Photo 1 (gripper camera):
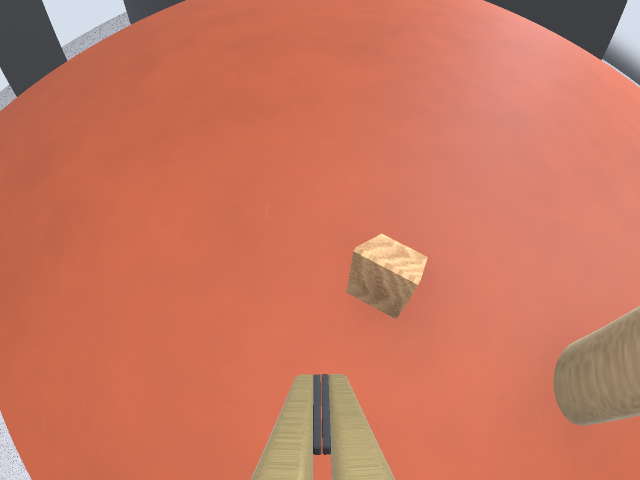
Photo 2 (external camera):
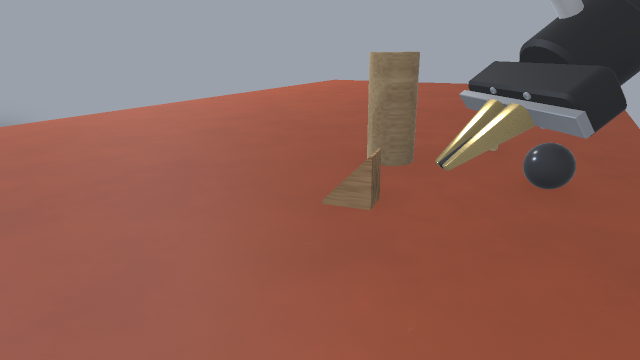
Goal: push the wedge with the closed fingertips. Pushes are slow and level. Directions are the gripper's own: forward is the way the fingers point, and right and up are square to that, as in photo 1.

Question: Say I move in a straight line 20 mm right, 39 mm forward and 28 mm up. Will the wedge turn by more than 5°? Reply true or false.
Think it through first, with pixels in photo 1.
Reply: The push goes from (321, 377) to (372, 246).
In photo 1, it goes mostly up.
The center of mass is at (388, 271). Projected to the push's height, it's at (397, 249).
The push's line passes left of the center of mass.
Pushing up, left of the center of mass, turns it clockwise.
Answer: true

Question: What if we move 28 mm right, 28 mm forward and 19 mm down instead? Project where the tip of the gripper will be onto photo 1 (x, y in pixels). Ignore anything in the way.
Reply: (386, 358)

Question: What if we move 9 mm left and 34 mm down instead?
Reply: (297, 437)

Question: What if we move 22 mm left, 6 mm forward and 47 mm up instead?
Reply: (237, 230)

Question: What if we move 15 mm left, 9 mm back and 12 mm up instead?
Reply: (266, 370)

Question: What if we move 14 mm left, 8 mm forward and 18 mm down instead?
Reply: (283, 395)
